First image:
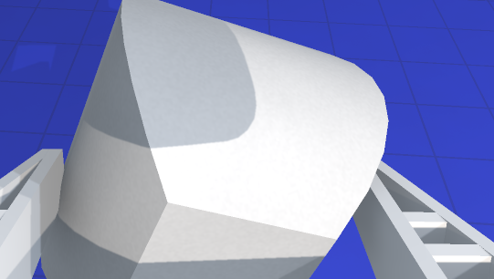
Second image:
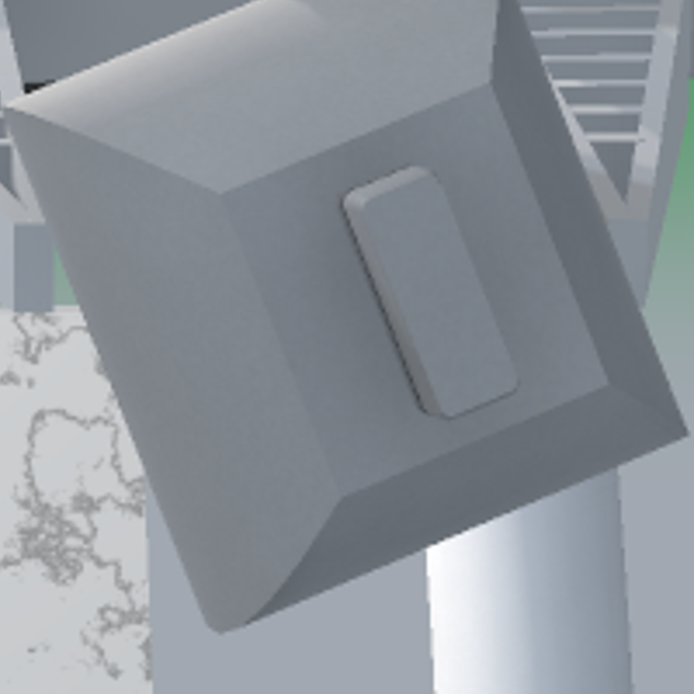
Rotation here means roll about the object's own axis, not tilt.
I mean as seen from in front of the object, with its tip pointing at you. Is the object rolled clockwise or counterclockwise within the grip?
Counterclockwise
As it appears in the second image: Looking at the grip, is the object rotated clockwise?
No
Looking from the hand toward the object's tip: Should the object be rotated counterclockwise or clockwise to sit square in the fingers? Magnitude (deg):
Counterclockwise, 22 degrees
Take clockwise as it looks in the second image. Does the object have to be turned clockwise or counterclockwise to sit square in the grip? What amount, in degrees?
Clockwise, 22 degrees
